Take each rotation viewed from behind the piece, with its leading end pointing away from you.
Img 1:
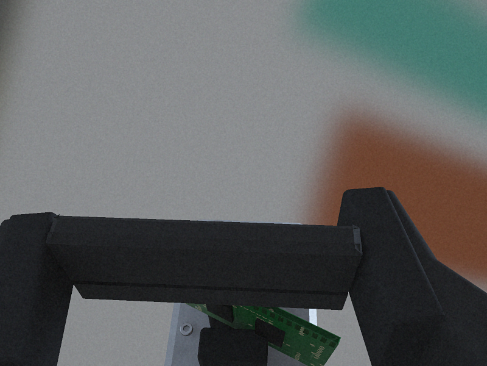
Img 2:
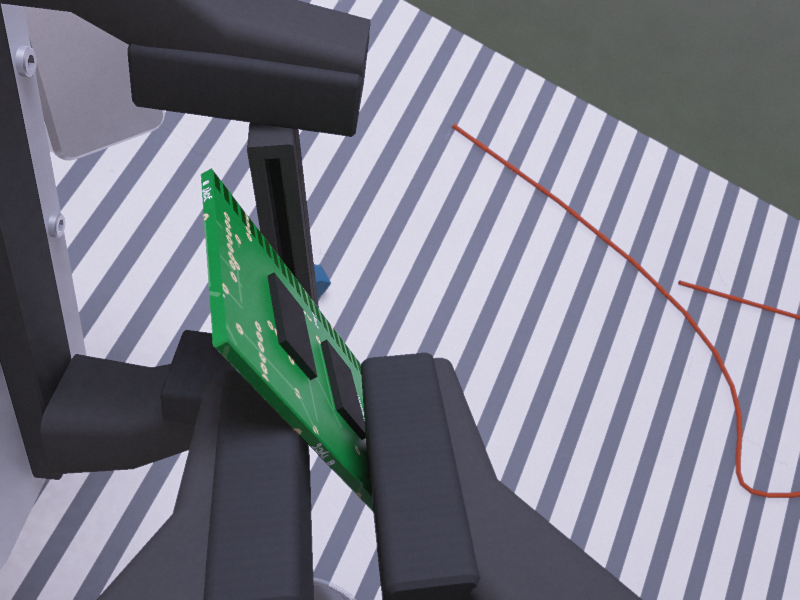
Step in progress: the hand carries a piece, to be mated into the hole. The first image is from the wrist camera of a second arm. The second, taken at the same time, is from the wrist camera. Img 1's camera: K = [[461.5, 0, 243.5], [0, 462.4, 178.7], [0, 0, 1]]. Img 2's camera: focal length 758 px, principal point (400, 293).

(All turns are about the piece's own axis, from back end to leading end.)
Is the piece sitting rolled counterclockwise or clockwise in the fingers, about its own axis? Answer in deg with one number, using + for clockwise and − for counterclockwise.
-23

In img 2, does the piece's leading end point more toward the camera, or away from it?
away
